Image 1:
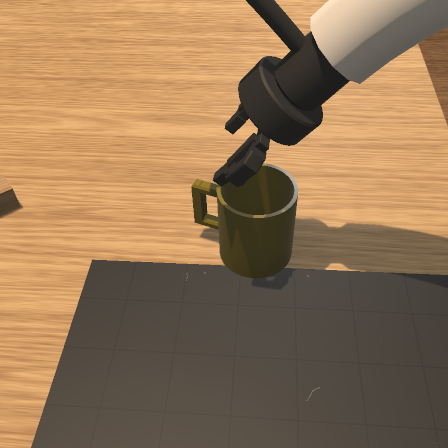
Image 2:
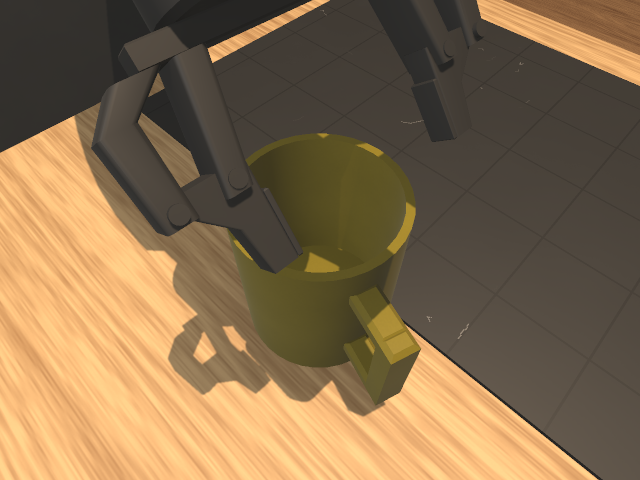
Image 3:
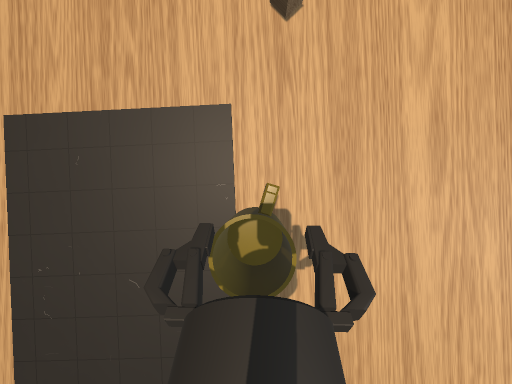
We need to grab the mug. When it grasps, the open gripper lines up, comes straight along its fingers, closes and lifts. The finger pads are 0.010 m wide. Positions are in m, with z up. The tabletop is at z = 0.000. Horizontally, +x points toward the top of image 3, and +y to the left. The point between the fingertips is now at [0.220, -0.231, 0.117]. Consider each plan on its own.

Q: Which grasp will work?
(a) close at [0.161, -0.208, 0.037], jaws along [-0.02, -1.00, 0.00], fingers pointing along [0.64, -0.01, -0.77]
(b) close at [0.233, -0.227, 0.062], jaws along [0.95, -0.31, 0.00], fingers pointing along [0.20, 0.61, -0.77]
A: (b)

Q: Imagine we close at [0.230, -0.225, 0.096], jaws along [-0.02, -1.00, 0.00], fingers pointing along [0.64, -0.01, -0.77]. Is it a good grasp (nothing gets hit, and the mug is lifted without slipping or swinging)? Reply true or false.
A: false

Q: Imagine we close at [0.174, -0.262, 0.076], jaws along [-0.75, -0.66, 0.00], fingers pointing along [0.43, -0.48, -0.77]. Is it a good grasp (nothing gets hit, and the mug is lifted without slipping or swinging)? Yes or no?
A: Yes

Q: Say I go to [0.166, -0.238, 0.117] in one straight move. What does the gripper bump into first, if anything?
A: Nothing

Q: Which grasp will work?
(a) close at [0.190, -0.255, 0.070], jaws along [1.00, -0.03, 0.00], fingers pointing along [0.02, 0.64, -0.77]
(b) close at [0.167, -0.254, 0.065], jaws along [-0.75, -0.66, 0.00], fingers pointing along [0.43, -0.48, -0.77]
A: (b)

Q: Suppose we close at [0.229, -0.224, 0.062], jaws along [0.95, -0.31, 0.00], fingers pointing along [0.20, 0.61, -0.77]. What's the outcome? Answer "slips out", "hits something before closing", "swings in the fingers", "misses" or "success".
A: success

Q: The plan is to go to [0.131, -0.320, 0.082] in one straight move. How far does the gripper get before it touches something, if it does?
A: All the way

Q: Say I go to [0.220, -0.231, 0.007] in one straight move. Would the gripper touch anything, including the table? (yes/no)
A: yes

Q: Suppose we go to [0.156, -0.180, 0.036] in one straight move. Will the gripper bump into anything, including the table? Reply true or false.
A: true
